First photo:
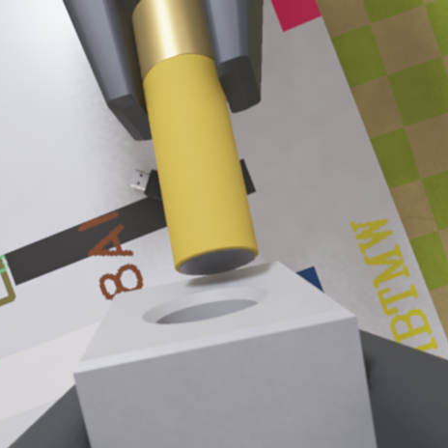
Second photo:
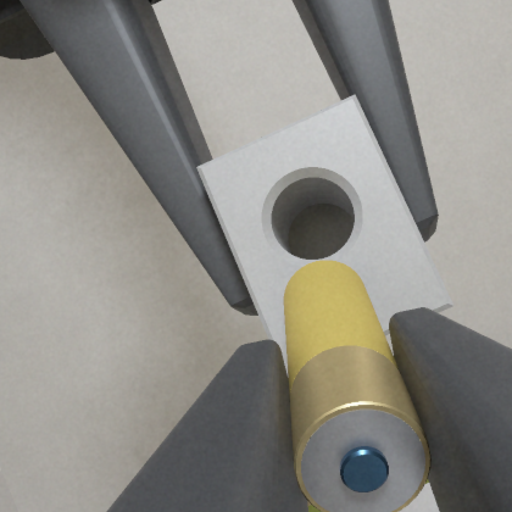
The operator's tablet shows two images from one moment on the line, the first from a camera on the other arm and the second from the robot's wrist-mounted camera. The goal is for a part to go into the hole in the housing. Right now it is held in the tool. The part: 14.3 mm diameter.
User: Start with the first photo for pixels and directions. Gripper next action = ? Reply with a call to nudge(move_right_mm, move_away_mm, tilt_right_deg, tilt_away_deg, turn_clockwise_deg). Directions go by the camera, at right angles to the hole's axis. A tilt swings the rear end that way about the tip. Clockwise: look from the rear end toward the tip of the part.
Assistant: nudge(-3.1, -14.8, -1, -25, 0)
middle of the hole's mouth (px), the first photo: (204, 304)
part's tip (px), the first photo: (217, 263)
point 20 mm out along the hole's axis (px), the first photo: (175, 163)
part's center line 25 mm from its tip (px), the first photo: (191, 131)
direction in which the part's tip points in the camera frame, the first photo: [0.16, 0.96, -0.25]
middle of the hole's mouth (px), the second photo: (311, 216)
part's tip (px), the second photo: (324, 299)
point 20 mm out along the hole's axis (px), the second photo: (299, 194)
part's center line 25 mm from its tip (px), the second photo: (339, 361)
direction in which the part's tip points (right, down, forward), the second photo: [-0.03, -0.28, 0.96]
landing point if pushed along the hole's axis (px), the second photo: (326, 299)
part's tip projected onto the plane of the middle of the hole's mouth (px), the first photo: (220, 281)
